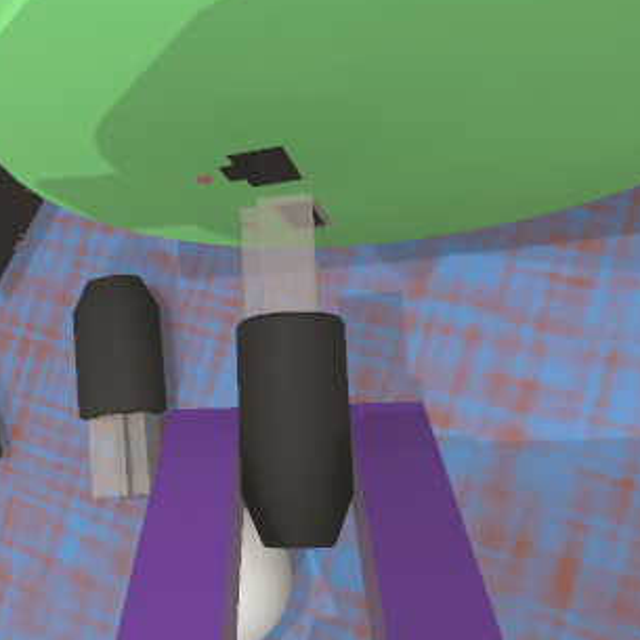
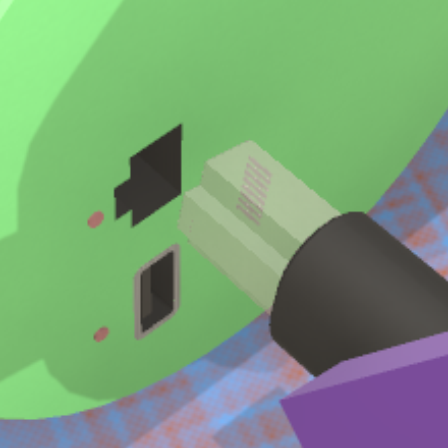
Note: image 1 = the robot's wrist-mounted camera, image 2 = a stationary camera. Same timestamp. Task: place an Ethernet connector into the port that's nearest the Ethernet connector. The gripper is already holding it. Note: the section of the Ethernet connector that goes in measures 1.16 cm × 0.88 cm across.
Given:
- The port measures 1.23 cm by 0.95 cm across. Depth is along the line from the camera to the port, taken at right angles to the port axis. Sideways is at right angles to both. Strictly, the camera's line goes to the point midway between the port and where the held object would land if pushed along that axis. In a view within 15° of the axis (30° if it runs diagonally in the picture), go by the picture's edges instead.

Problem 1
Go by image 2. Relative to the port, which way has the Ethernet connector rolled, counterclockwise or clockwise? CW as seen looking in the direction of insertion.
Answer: Clockwise
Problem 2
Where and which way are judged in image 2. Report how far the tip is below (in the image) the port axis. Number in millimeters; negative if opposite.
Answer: -3
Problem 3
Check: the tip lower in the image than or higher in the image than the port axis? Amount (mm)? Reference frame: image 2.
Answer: Higher, 3 mm
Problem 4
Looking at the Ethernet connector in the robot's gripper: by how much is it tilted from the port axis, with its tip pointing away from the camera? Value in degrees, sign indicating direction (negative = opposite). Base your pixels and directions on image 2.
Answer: 1
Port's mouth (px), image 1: (266, 168)
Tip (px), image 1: (284, 210)
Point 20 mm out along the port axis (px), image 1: (272, 316)
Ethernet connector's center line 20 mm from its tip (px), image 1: (291, 365)
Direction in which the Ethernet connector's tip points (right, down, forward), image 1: [-0.02, -0.98, 0.17]
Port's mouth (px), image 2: (156, 176)
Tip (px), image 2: (217, 190)
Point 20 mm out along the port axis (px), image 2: (283, 291)
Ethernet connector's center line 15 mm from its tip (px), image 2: (316, 274)
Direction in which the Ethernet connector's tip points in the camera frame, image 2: [-0.66, -0.57, 0.49]
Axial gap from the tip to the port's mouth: 7 mm
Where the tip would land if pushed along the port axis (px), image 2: (174, 152)
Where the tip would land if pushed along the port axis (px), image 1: (282, 159)
